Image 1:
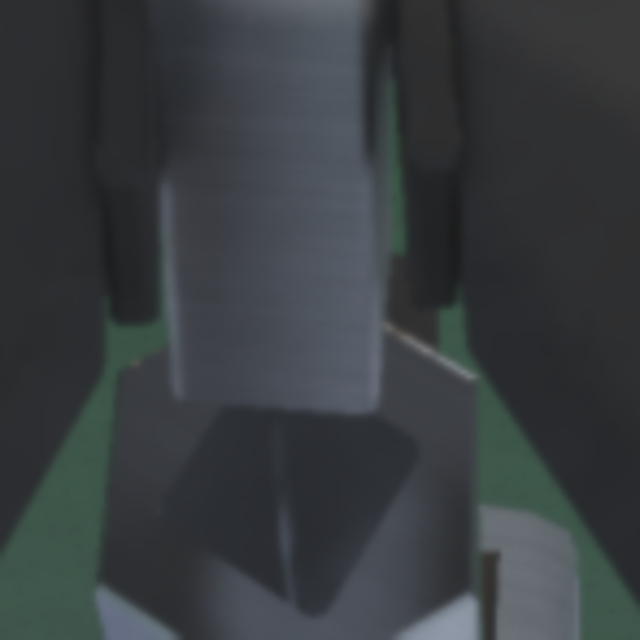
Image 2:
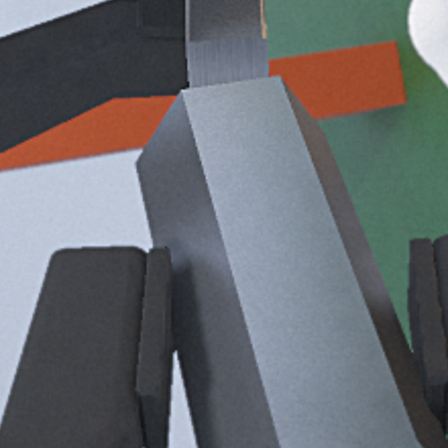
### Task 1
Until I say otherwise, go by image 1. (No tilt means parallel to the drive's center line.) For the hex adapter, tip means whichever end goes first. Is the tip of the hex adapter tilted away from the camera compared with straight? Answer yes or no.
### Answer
no
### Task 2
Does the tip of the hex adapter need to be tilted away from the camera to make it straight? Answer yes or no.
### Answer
yes
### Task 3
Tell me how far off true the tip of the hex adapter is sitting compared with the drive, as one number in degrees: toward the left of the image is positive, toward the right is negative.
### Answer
2.1°
